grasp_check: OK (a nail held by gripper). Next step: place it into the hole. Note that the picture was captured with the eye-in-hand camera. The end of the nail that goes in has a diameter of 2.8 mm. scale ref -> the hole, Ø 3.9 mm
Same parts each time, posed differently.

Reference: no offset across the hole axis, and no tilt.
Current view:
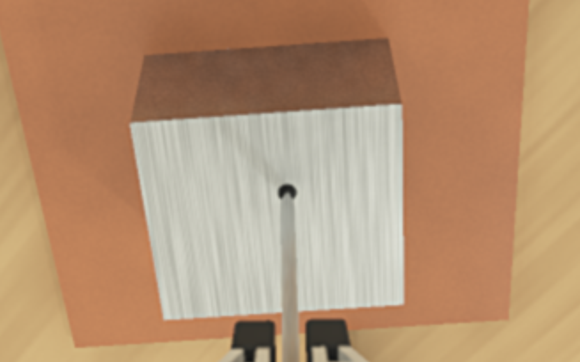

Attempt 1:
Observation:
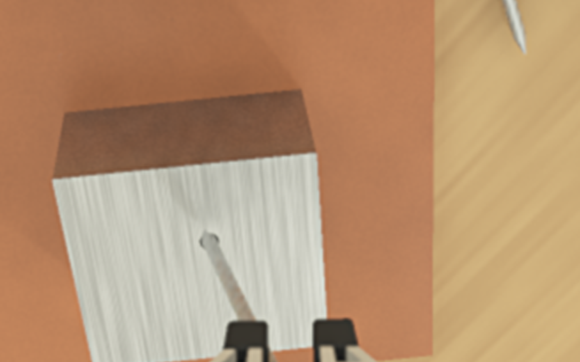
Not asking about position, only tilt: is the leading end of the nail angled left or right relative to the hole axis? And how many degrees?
Left, 10°

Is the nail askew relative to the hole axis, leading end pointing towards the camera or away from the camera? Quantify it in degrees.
Away, 5°

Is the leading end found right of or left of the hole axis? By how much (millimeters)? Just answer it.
Left, 1 mm
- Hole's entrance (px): [209, 241]
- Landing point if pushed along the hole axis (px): [203, 227]
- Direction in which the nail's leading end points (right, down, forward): [-0.26, -0.53, 0.81]

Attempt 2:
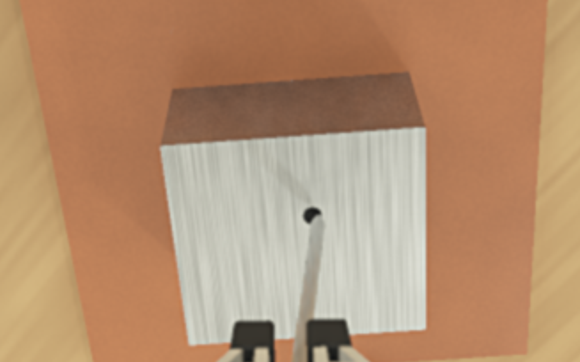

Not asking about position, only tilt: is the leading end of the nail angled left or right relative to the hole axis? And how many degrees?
Right, 5°

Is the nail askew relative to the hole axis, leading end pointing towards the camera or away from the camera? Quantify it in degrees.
Away, 1°

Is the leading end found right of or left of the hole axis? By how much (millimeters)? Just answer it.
Right, 1 mm
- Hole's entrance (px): [312, 215]
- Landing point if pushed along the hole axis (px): [318, 211]
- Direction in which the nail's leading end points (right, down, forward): [0.07, -0.58, 0.81]
